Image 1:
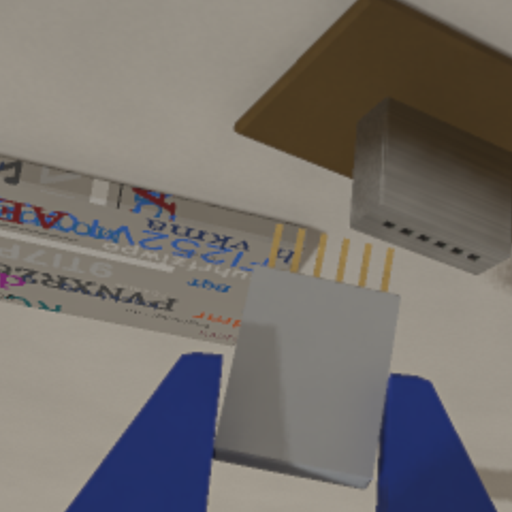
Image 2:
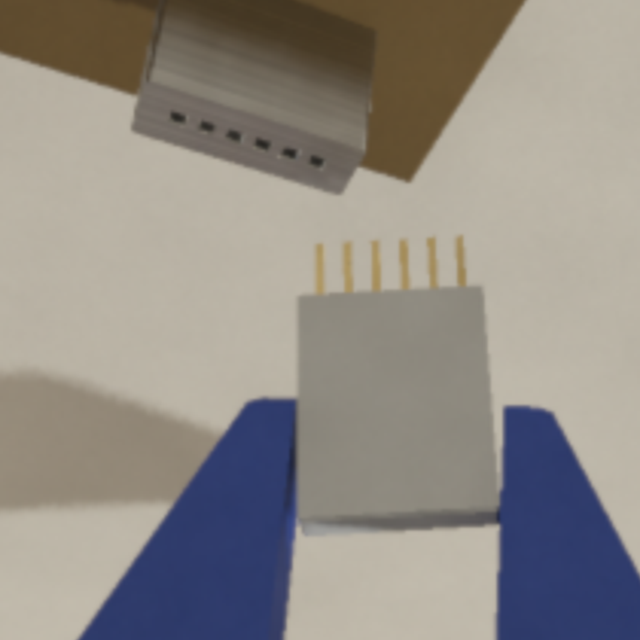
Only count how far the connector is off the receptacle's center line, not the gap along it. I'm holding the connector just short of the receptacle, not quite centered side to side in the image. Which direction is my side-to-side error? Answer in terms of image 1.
Leftward.
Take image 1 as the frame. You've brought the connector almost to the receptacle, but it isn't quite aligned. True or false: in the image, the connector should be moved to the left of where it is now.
False
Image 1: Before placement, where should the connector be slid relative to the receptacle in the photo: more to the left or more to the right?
It should be slid more to the right.
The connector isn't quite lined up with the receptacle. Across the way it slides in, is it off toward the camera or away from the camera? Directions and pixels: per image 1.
toward
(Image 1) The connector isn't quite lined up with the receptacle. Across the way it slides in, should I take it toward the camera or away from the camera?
away
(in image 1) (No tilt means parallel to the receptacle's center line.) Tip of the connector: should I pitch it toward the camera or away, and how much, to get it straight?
Toward, 3°
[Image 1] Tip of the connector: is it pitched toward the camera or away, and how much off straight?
Away, 3°
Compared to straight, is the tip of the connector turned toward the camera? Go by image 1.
No
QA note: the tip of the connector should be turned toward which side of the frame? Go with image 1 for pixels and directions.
Left
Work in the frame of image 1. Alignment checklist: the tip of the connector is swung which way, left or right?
right
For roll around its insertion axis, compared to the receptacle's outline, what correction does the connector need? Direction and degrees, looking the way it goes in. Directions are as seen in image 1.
Clockwise 25°
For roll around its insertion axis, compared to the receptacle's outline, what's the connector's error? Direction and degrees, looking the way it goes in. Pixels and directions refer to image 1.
Counterclockwise 25°
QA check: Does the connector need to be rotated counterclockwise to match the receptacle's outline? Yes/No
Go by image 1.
No
